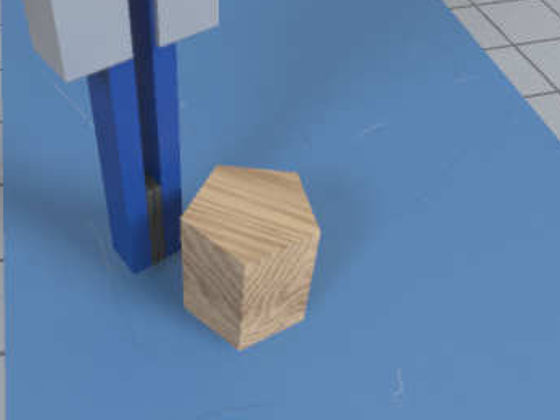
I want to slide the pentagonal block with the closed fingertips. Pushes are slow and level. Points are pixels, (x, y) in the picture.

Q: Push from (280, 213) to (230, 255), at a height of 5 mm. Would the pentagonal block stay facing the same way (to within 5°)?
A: No
